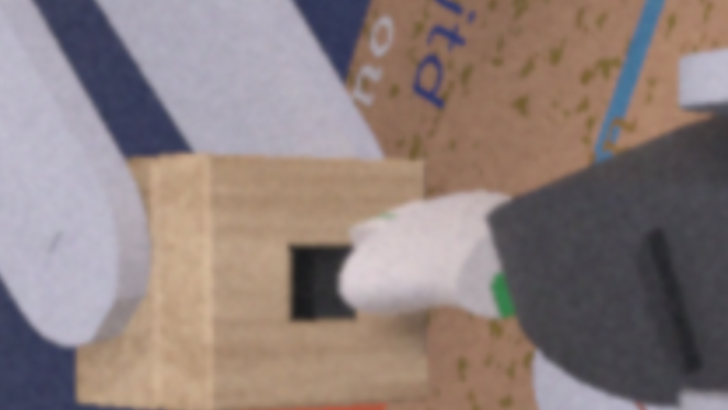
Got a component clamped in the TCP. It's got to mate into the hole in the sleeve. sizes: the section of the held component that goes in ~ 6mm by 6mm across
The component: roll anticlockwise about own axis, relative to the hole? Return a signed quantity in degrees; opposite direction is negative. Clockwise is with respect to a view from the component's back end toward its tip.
20.4

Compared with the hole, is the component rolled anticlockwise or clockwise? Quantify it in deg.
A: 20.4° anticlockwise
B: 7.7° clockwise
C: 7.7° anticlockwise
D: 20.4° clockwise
A

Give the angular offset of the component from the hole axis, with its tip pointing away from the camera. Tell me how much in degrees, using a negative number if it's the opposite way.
1.0

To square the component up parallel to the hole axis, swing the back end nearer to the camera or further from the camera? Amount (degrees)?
Further, 1.0°

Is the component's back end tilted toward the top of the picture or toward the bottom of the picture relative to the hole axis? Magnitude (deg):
Down, 0.4°

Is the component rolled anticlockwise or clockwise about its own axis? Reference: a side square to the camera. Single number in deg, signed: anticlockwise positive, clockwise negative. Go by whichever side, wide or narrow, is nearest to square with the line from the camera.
20.4

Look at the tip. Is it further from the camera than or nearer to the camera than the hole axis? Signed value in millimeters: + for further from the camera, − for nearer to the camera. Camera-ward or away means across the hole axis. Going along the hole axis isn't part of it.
1.8

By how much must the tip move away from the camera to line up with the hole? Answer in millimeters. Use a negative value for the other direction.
-1.8
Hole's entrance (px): (323, 282)
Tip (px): (390, 251)
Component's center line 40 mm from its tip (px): (725, 251)
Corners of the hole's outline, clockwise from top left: (287, 243), (356, 243), (357, 320), (288, 322)
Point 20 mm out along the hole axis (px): (468, 283)
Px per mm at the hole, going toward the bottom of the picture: 12.5
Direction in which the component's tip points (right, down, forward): [-0.70, -0.03, 0.71]
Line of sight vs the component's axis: 31.8°
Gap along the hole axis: 7.0 mm
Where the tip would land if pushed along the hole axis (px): (342, 252)
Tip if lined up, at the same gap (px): (370, 282)
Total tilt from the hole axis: 1.1°
